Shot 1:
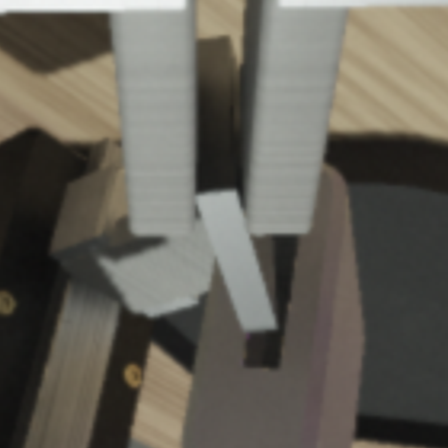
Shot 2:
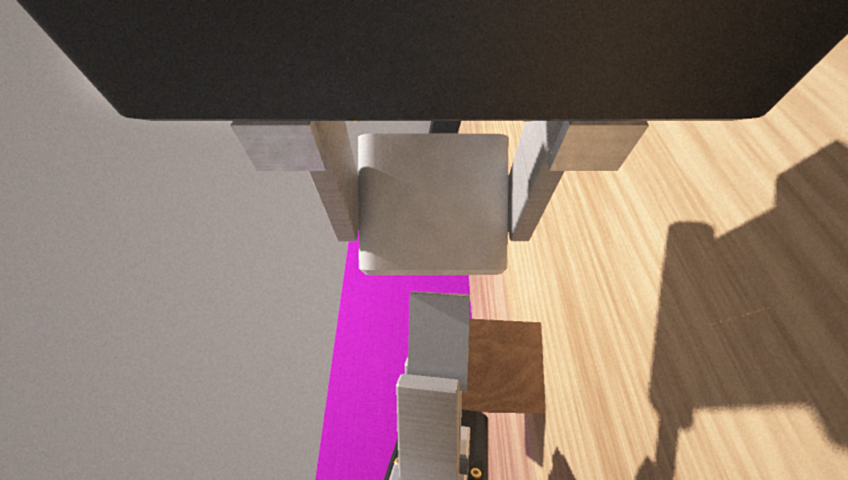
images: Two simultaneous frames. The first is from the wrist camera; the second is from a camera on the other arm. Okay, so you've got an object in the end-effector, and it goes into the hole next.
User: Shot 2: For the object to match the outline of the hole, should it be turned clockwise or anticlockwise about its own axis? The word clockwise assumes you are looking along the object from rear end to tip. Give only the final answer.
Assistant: Clockwise

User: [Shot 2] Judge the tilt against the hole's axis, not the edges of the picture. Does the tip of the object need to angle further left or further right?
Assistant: Further left

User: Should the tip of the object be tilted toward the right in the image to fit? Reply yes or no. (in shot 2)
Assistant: no

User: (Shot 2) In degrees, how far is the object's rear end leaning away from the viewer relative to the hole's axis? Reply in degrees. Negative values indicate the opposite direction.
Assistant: -1
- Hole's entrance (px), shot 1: (271, 296)
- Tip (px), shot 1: (257, 259)
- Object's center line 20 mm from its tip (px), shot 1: (234, 183)
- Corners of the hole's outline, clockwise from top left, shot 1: (265, 228), (299, 230), (278, 369), (242, 365)
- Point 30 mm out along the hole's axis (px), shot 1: (242, 180)
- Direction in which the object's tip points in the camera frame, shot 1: [0.23, 0.51, 0.83]
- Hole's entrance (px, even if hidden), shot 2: (436, 272)
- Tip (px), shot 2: (440, 293)
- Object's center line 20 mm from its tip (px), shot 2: (438, 345)
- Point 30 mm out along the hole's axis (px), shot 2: (436, 349)
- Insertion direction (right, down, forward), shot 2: [0.00, -1.00, -0.04]
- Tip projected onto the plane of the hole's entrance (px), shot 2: (440, 272)
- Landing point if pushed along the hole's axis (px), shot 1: (264, 287)

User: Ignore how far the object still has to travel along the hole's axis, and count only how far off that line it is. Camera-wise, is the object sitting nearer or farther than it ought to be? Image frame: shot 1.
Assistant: farther

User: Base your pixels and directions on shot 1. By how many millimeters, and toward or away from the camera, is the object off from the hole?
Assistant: 1.7 mm away from the camera.
